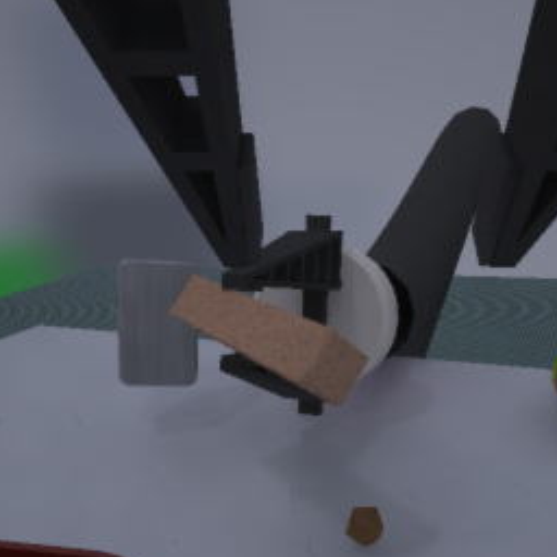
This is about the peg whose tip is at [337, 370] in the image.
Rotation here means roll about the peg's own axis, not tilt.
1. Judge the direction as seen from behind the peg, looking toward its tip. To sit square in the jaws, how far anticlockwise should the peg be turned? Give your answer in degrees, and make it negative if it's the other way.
-30

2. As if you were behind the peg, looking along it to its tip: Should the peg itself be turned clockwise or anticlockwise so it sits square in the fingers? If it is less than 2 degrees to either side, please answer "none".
clockwise

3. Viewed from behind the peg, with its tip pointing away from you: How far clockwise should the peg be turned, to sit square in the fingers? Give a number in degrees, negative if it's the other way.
30
